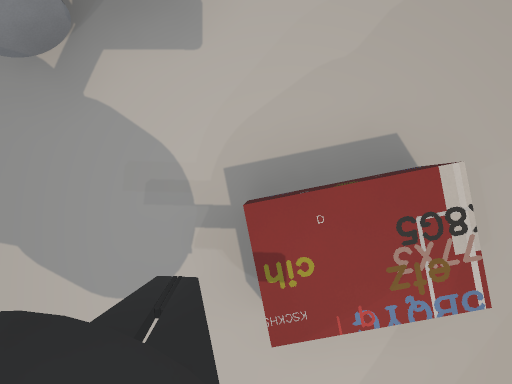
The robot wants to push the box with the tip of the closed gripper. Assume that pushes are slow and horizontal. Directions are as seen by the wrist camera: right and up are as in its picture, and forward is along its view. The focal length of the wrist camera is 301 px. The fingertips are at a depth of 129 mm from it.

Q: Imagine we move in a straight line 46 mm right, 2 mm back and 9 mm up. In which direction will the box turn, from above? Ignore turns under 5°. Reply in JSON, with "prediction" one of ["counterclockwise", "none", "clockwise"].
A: {"prediction": "none"}

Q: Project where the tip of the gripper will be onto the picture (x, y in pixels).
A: (286, 261)

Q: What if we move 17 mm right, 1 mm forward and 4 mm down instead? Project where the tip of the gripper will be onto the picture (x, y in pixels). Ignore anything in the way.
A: (217, 288)

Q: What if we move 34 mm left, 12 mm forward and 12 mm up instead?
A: (112, 247)
